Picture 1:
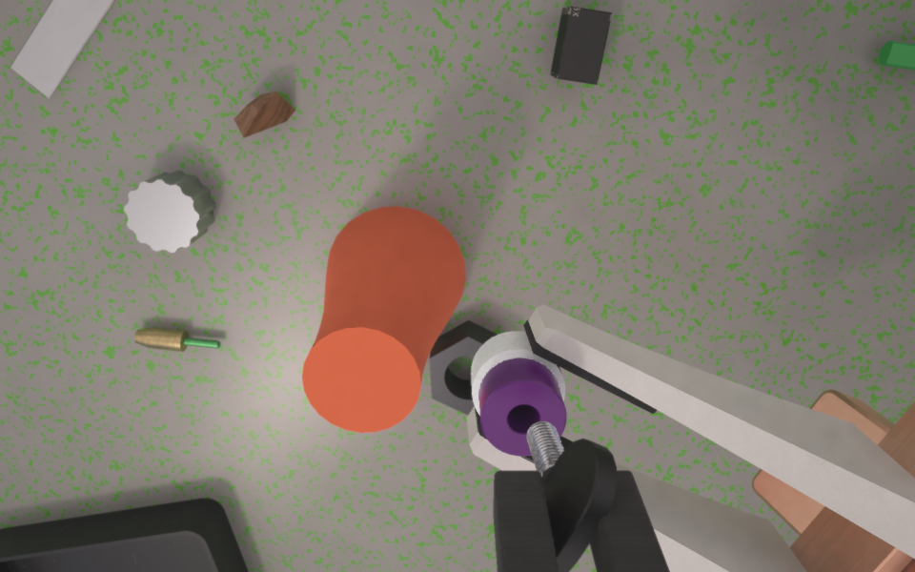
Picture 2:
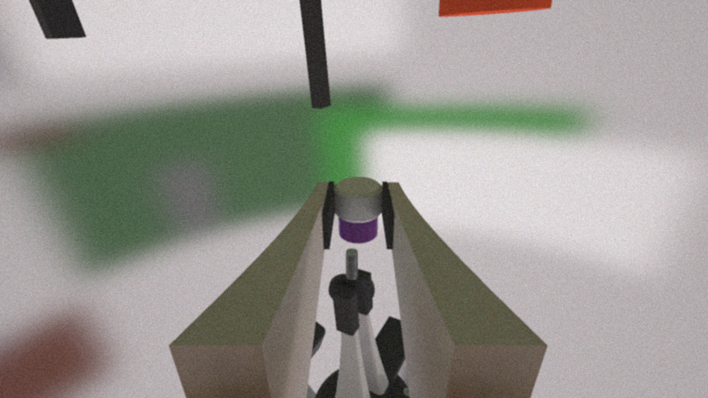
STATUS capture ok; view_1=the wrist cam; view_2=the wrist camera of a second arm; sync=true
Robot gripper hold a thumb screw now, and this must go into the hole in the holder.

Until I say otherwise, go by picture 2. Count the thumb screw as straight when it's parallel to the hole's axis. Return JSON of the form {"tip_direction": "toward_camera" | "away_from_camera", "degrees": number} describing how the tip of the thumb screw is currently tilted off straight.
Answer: {"tip_direction": "away_from_camera", "degrees": 4.2}
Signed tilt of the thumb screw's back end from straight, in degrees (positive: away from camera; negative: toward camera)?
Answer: -4.2°
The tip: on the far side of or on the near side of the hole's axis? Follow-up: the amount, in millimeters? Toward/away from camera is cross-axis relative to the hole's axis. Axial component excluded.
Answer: 1.1 mm to the near side
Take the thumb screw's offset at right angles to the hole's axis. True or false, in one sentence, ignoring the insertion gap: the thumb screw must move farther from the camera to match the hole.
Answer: True, it must move farther from the camera.
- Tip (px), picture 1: (541, 434)
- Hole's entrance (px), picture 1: (523, 419)
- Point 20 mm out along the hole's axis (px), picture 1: (534, 476)
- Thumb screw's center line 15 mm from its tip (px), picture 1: (558, 481)
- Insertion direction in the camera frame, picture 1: [0.00, -0.31, 0.95]
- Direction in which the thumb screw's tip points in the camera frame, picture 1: [-0.07, -0.33, 0.94]
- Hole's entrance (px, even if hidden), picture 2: (358, 233)
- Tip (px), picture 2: (351, 251)
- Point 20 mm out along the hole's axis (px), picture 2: (358, 268)
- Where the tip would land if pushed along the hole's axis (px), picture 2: (351, 234)
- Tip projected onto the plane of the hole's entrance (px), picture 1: (536, 410)
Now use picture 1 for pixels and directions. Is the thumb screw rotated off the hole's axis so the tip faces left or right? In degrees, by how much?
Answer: 3.7° left
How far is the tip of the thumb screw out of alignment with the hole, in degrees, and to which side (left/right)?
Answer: 3.7 degrees, left
